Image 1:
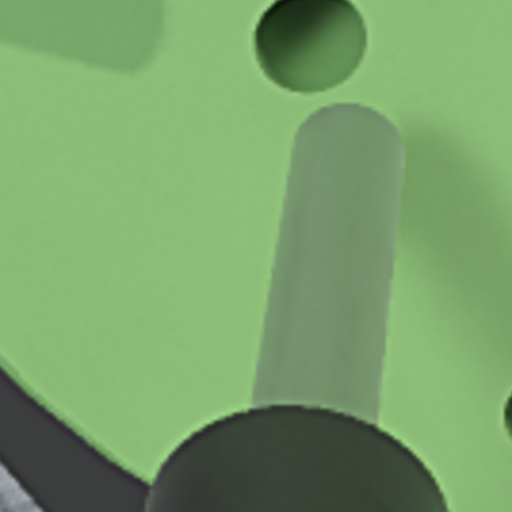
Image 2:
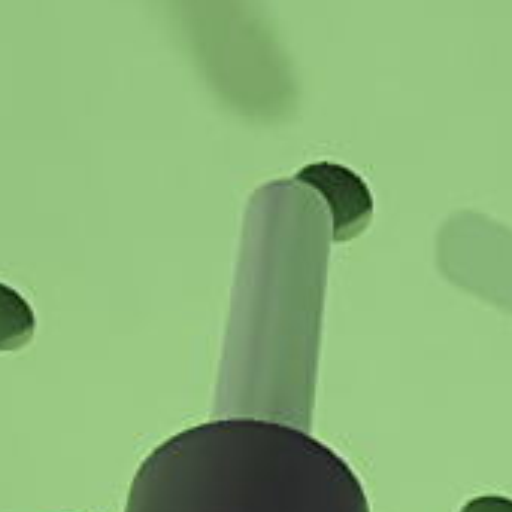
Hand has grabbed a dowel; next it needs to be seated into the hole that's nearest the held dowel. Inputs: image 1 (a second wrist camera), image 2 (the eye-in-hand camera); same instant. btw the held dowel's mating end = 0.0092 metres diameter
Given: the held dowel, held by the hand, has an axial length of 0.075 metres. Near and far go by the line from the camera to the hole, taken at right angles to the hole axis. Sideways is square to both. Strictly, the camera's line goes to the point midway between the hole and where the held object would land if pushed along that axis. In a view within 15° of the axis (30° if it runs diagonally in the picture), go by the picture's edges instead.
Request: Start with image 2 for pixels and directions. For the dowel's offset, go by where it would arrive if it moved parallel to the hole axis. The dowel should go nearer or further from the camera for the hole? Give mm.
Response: Further, 3.3 mm.
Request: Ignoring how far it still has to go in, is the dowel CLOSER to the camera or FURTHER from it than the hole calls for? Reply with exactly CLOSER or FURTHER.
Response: CLOSER
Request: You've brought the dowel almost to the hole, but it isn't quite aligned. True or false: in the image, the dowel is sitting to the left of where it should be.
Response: True
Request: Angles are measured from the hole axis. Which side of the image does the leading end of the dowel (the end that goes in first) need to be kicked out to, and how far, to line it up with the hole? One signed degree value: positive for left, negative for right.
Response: -10°
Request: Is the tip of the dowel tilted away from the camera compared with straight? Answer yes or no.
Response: yes
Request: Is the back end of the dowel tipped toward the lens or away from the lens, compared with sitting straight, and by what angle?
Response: Toward the lens, 4°
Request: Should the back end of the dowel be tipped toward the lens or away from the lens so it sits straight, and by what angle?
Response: Away from the lens, 4°
